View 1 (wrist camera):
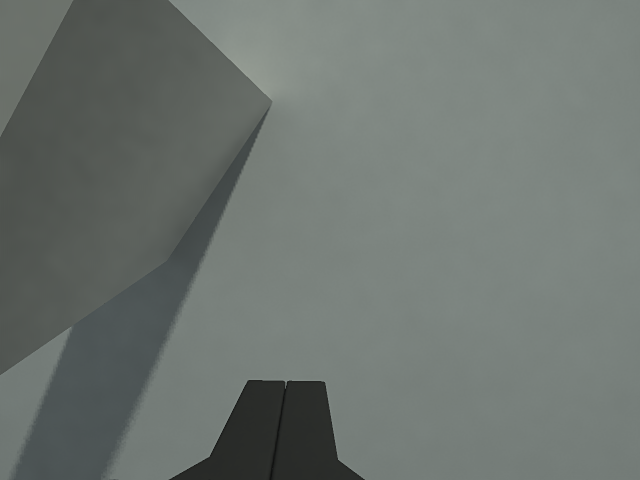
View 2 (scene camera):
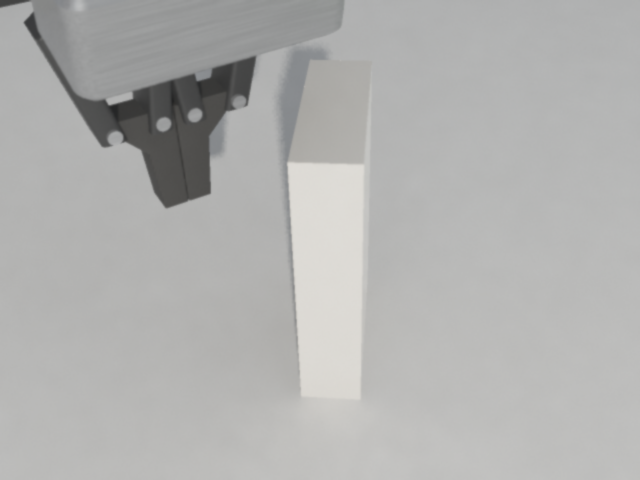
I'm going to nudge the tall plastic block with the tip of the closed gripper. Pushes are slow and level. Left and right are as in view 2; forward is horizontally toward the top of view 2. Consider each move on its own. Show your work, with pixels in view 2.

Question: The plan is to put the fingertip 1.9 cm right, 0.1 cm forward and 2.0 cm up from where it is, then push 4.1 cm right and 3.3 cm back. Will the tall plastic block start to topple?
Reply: Center of mass: (335, 233)
Path: (232, 140) to (365, 198)
The push is 6.2 cm up, and the edge of the base is 1.1 cm past the center of mass.
Tipping takes table friction over about 0.2, and most tables have more.
Answer: Yes.

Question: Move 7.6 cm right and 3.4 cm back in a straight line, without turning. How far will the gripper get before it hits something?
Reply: Path of the gripper's tip: (182, 192) to (419, 253)
Height above the table: 4.2 cm to 4.2 cm
After 1.8 cm, a finger hits the tall plastic block at (309, 63).
Answer: About 1.8 cm

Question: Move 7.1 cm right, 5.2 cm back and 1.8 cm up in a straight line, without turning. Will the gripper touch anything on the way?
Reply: Path of the gripper's tip: (182, 192) to (409, 245)
Height above the table: 4.2 cm to 6.0 cm
After 2.2 cm, a finger hits the tall plastic block at (308, 73).
Answer: Yes
